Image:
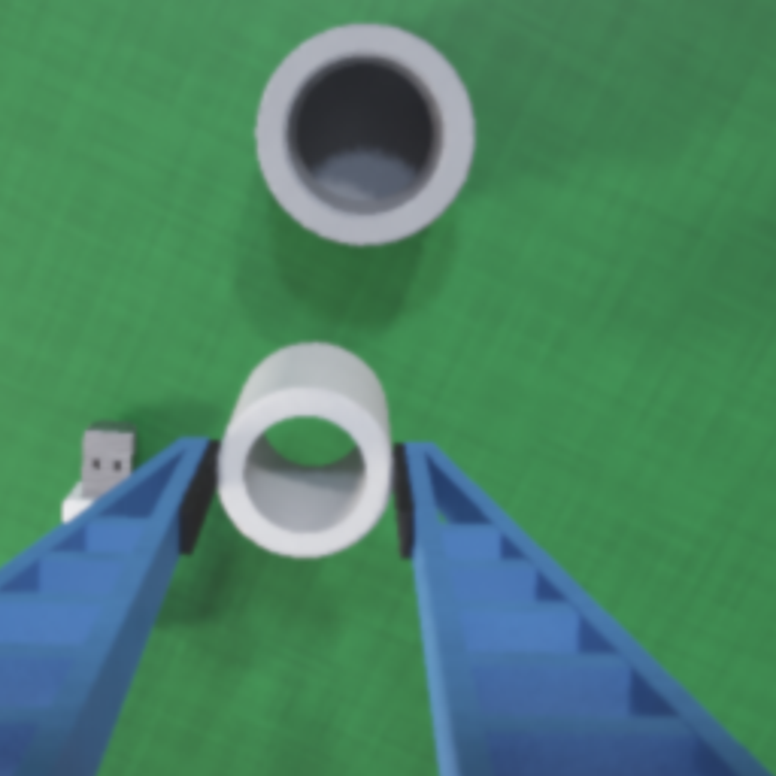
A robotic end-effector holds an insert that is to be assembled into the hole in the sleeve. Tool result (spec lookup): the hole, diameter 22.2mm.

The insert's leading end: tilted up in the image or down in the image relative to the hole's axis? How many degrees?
0.0 deg

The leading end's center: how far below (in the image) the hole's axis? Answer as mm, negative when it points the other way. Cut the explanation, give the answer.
39

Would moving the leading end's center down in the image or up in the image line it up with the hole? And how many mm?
up, 39 mm

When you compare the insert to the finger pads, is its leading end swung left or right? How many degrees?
0.0 deg

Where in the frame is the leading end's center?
(313, 415)

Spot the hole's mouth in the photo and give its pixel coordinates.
(365, 136)

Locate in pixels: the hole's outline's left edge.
(286, 136)

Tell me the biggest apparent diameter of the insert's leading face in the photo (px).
148 px

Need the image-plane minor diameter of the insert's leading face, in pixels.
142 px

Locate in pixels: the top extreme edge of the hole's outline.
(365, 55)

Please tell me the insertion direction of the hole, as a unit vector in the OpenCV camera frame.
[-0.01, -0.18, 0.98]

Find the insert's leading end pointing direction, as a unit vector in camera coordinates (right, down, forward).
[-0.01, -0.18, 0.98]

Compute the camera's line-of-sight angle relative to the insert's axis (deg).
15.4 deg

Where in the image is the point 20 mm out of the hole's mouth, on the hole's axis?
(367, 139)

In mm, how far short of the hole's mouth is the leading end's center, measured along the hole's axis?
Can't tell exactly when looking along the axis: about 0 to 8 mm. A side view would help.

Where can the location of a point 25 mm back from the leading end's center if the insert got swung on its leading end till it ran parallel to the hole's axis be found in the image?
(305, 470)

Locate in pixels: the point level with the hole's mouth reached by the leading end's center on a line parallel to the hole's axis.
(314, 409)
